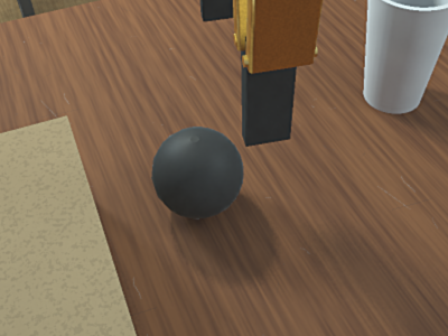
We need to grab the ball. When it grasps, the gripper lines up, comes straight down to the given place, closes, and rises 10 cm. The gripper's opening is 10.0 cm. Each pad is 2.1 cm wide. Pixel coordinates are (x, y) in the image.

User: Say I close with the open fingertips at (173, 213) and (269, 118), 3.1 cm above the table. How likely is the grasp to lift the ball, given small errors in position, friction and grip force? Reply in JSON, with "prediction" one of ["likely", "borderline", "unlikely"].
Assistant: {"prediction": "likely"}
